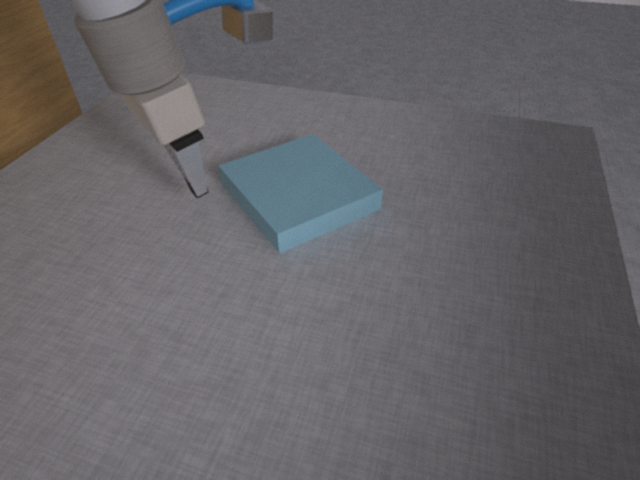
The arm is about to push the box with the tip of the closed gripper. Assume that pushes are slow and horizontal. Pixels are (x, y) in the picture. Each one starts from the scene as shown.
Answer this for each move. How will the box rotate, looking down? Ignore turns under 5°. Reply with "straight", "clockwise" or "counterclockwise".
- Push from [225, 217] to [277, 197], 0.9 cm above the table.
straight
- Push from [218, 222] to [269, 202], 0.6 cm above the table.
straight
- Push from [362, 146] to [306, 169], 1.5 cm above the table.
counterclockwise
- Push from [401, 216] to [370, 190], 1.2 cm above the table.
counterclockwise
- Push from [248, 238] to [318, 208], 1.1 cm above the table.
counterclockwise
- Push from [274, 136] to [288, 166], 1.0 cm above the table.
straight
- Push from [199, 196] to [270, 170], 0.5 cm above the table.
clockwise
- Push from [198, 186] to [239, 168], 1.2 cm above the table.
clockwise
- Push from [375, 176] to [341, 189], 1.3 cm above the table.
clockwise
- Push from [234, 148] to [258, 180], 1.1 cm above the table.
counterclockwise
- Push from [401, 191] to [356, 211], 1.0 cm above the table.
clockwise
